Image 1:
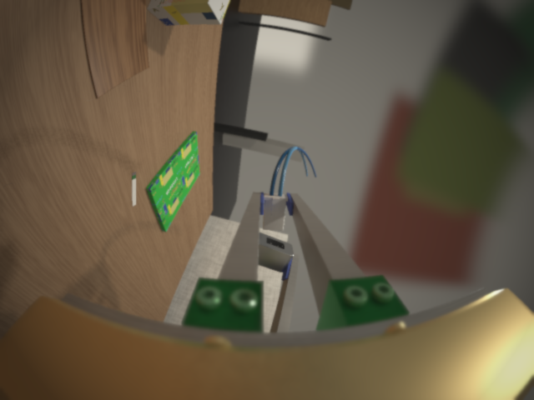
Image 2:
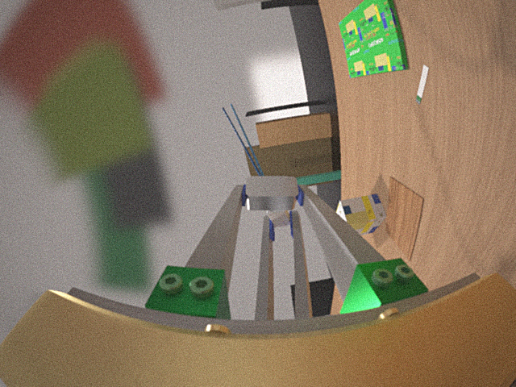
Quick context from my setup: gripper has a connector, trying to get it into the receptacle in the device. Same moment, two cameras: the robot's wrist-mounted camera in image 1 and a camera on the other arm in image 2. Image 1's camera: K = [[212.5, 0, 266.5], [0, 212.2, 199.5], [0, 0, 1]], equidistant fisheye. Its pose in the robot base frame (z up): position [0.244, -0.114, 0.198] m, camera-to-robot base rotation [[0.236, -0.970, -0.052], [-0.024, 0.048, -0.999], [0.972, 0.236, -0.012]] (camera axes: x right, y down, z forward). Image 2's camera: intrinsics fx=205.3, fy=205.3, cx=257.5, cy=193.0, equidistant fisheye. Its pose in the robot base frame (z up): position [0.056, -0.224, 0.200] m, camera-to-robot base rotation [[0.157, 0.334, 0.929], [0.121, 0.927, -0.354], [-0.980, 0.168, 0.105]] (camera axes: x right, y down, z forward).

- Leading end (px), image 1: (272, 227)
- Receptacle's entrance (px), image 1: (275, 243)
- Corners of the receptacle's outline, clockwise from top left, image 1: (266, 237), (284, 243), (284, 249), (266, 242)
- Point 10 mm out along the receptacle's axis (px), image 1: (281, 232)
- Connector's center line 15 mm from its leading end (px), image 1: (274, 209)
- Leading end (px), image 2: (275, 208)
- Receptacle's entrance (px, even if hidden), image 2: (267, 200)
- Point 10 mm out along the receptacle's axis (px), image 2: (266, 207)
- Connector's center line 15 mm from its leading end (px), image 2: (280, 216)
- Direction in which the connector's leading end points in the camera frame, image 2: [-0.33, -0.55, -0.77]
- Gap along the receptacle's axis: 12 mm
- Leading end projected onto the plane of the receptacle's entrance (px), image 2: (276, 200)
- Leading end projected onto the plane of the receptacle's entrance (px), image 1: (266, 240)
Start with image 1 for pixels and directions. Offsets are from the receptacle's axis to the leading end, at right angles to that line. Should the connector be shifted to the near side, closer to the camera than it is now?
No
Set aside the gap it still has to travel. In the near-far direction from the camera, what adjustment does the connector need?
Move it farther from the camera.
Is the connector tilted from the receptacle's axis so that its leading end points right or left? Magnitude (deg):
19° right
